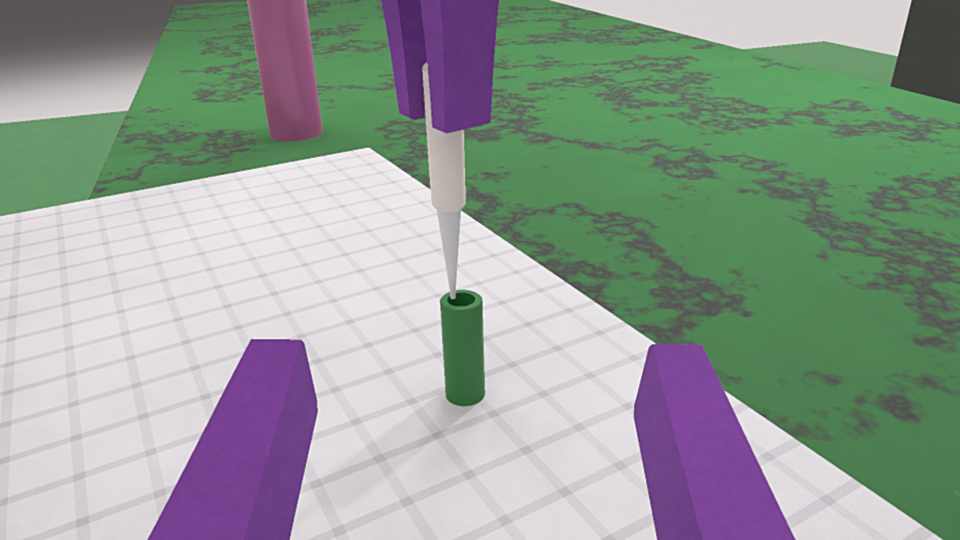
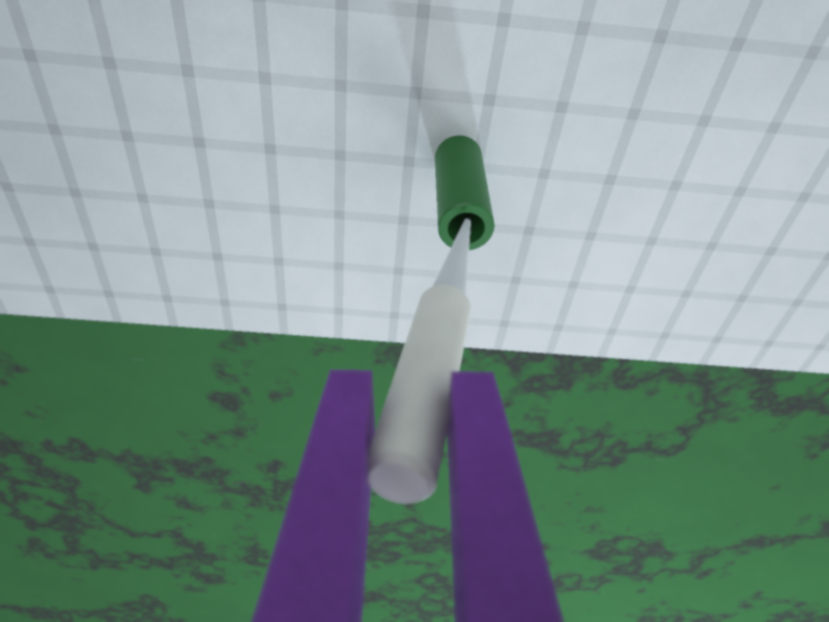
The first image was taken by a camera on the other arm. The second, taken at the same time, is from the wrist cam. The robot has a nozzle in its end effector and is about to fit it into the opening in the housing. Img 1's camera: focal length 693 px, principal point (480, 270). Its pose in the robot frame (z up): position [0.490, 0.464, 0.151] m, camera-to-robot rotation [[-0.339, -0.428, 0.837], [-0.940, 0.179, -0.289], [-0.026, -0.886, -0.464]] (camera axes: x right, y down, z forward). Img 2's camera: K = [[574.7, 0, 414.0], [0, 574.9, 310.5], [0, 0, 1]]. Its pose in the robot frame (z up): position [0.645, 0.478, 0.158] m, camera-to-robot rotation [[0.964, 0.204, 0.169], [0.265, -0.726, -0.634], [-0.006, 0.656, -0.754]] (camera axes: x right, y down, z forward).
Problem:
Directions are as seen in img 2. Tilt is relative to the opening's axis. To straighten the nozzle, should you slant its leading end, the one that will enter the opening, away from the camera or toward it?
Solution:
toward
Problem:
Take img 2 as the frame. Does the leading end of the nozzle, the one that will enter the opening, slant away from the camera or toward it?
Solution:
away
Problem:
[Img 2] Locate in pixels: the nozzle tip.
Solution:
(467, 221)
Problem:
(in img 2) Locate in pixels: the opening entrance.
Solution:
(466, 228)
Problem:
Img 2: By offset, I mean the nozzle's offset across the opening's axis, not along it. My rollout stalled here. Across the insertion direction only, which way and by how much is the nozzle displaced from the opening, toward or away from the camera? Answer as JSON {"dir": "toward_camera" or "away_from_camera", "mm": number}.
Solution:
{"dir": "toward_camera", "mm": 3.0}
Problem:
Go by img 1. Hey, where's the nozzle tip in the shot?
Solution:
(453, 297)
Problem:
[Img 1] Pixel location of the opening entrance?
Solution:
(461, 299)
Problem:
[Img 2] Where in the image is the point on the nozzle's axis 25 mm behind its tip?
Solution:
(453, 274)
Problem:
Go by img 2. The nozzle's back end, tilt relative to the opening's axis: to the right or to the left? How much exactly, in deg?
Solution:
9° left
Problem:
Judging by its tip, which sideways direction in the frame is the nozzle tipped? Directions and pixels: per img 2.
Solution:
Right
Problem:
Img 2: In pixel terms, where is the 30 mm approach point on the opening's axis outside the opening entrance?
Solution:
(475, 308)
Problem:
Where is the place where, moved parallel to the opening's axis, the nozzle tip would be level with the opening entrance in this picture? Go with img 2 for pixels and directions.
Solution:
(466, 217)
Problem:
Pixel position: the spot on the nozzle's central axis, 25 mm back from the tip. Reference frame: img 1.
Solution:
(450, 235)
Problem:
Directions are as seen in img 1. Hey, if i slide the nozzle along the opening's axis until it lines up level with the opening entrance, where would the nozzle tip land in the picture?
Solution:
(453, 302)
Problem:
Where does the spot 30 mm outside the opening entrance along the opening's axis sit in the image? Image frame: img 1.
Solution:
(457, 214)
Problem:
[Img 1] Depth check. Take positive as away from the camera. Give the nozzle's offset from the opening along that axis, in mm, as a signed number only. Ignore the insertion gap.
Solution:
-1.7
